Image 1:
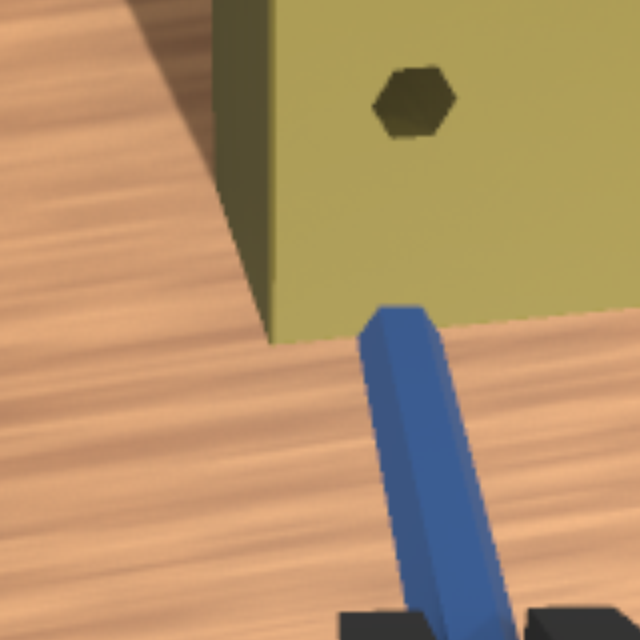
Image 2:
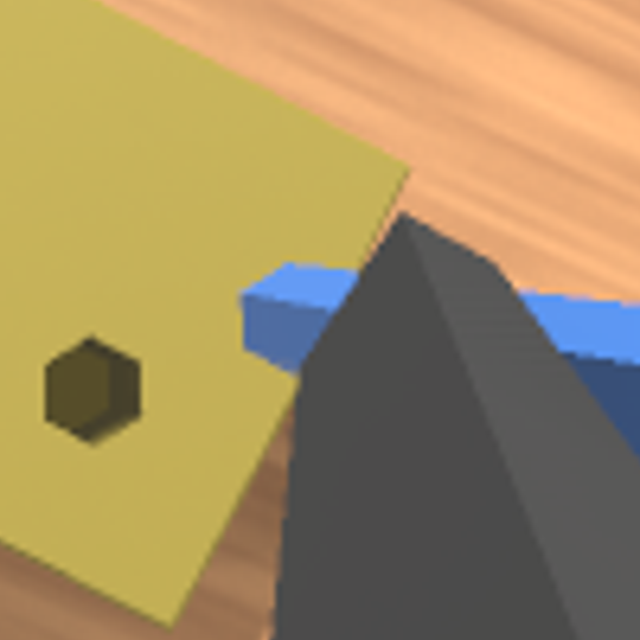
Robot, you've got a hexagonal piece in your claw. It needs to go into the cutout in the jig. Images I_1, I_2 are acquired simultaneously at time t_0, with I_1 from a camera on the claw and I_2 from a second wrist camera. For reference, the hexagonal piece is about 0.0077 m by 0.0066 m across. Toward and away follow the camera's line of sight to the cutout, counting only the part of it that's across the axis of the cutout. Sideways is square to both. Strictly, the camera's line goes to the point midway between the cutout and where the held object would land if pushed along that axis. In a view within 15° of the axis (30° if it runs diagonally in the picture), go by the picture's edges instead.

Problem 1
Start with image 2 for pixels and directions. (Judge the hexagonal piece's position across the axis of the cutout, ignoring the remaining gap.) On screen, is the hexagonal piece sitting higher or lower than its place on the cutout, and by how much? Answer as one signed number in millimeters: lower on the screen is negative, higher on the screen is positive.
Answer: +5.3 mm
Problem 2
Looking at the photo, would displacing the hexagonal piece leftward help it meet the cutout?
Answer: Yes
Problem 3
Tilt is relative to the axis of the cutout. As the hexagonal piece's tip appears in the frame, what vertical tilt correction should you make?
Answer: Tip tilted down
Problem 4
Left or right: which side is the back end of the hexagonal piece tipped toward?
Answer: Right
